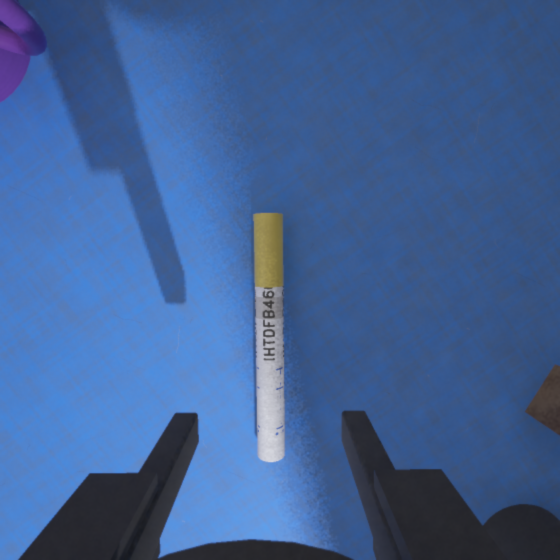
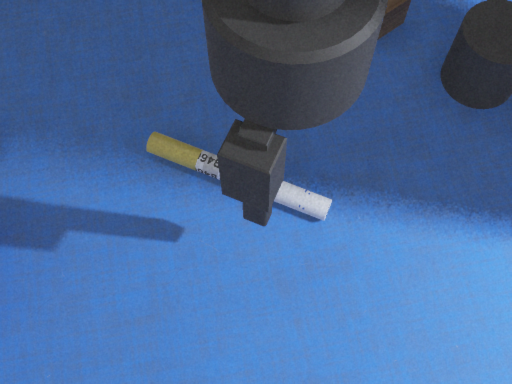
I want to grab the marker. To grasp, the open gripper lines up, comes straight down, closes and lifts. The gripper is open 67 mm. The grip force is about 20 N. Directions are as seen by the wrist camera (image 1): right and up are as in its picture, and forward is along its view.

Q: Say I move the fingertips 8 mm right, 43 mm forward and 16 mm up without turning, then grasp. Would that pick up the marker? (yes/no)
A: yes
